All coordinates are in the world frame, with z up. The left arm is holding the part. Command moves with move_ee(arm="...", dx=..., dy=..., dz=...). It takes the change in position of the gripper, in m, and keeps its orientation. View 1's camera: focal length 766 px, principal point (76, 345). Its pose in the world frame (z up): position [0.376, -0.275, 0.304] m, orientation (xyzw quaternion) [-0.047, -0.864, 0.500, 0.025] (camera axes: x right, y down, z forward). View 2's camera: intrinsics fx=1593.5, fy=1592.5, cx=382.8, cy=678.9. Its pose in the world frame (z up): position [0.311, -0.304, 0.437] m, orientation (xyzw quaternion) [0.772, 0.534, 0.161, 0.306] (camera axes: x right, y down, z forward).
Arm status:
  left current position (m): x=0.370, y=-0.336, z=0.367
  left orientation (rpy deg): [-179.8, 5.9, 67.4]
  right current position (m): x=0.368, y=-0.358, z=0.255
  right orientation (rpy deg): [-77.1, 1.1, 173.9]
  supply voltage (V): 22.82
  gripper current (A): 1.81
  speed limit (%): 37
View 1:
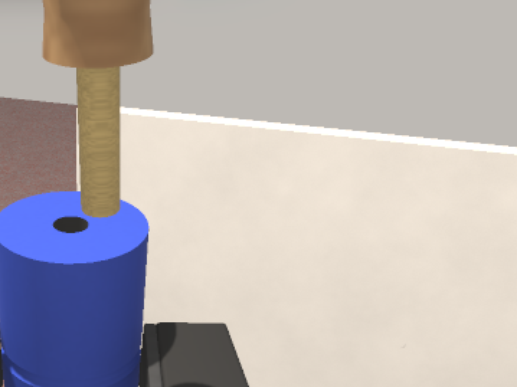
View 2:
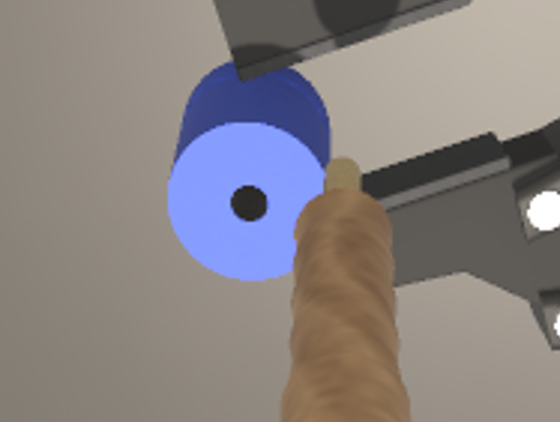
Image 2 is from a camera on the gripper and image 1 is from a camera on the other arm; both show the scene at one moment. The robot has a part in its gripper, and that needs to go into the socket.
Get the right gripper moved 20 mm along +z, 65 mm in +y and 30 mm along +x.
move_ee(arm="right", dx=0.030, dy=0.065, dz=0.020)
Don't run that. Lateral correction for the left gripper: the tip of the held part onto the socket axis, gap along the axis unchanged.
move_ee(arm="left", dx=0.002, dy=-0.012, dz=0.001)
